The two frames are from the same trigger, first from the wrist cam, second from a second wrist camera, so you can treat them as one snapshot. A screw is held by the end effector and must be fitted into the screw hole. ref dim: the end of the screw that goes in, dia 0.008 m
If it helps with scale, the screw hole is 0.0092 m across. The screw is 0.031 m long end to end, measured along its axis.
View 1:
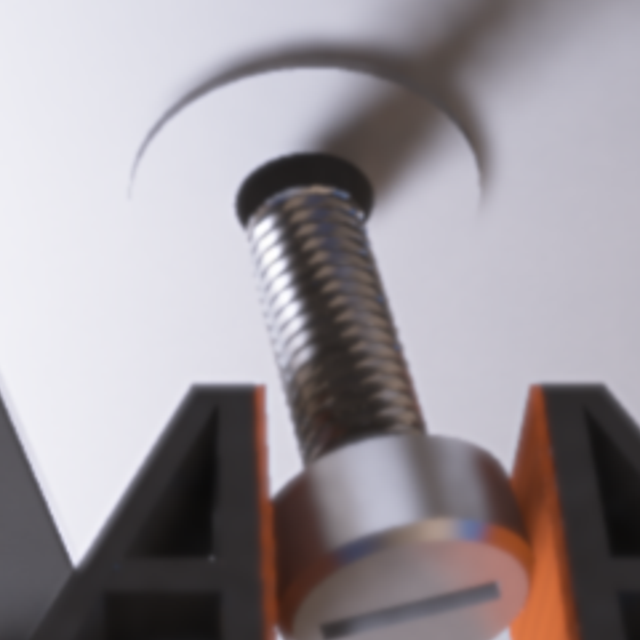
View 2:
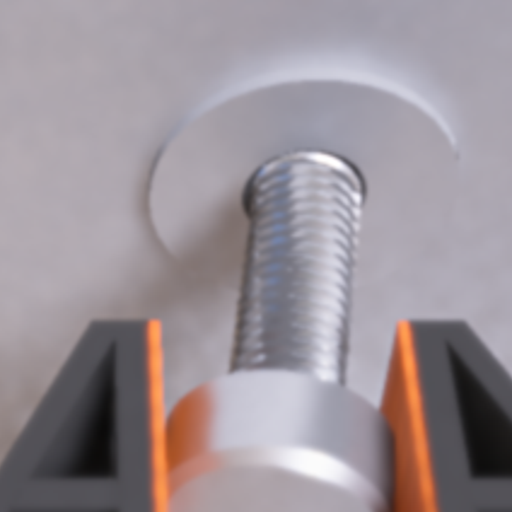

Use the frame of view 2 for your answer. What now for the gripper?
Swing the screw's rear end 9 degrees right and 2 degrees farther from the camera, pivoting on its tip. Shift the screw 0.1 cm farther from the camera. Then guide it straight in.
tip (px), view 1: (303, 226)
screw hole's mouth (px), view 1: (304, 203)
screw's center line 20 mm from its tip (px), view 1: (369, 463)
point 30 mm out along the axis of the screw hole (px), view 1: (327, 576)
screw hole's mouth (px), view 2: (304, 195)
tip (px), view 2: (307, 189)
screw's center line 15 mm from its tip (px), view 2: (290, 342)
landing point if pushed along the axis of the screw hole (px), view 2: (306, 182)
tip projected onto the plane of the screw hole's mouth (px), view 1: (302, 218)
